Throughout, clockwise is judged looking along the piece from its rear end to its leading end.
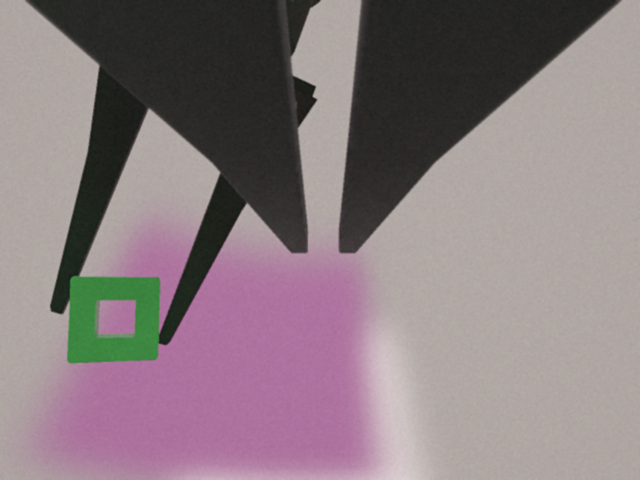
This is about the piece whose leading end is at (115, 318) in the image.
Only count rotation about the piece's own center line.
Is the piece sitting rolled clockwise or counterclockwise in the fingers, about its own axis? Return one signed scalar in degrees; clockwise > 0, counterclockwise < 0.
+18

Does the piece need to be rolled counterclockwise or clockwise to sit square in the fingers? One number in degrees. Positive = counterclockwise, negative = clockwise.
+18
